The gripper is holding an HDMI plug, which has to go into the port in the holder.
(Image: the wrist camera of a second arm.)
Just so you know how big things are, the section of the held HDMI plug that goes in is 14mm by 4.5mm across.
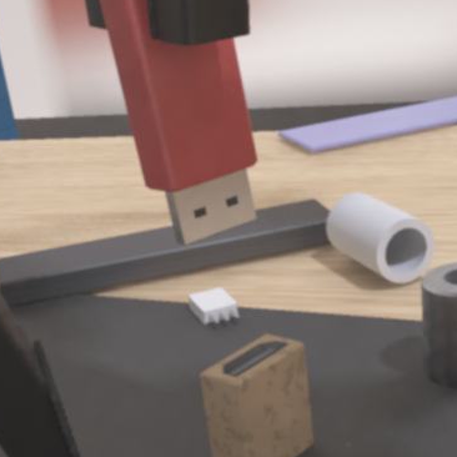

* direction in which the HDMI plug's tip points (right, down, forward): [0.19, 0.89, 0.42]
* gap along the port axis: 22.6 mm
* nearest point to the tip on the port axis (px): (236, 231)
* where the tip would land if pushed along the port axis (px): (231, 356)
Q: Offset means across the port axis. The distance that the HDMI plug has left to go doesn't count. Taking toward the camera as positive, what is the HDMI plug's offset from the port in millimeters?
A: -1.3 mm
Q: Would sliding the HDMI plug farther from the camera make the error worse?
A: Yes
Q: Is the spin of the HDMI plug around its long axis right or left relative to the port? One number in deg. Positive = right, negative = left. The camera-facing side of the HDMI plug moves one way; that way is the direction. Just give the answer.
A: -15
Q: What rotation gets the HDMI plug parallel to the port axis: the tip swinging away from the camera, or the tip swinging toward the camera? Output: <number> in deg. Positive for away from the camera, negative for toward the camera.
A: +4
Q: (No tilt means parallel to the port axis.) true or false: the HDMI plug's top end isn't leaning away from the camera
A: false
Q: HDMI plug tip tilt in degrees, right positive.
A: 5
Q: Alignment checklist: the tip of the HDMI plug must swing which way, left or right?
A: left
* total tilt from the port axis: 6 deg
